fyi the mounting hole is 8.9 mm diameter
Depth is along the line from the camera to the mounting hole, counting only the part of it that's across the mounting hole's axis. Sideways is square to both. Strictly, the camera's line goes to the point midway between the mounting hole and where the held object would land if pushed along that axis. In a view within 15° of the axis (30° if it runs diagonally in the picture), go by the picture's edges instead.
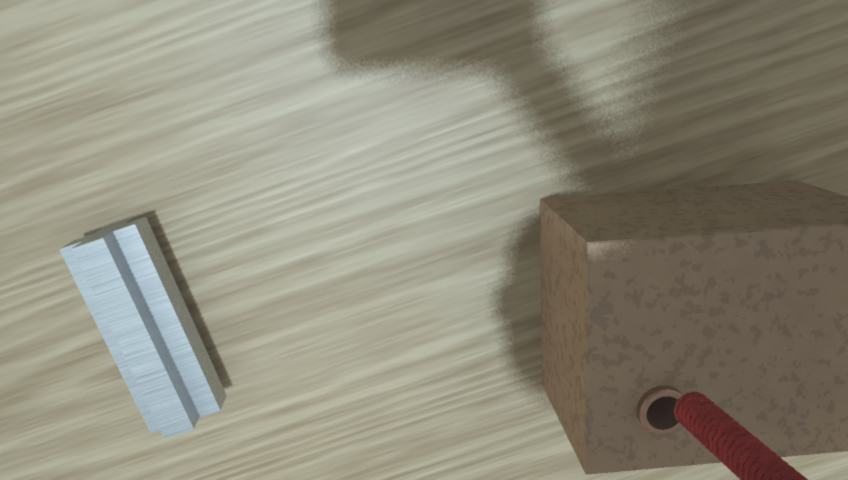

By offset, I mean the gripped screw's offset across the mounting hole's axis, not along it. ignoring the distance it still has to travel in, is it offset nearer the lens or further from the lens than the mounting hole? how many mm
nearer the lens, 8.7 mm
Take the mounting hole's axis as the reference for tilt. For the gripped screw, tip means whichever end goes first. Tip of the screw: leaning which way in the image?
Left
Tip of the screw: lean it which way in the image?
Right
